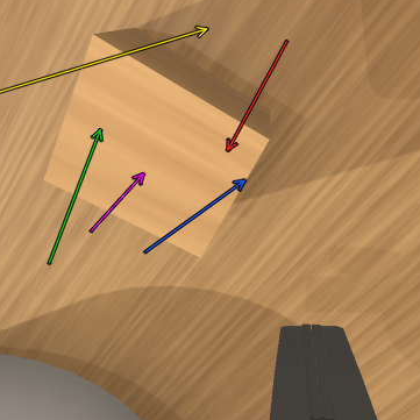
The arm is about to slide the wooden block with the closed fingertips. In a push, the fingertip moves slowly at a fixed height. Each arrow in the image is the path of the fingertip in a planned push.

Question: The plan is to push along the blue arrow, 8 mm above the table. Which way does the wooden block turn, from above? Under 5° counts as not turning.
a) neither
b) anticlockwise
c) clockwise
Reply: b
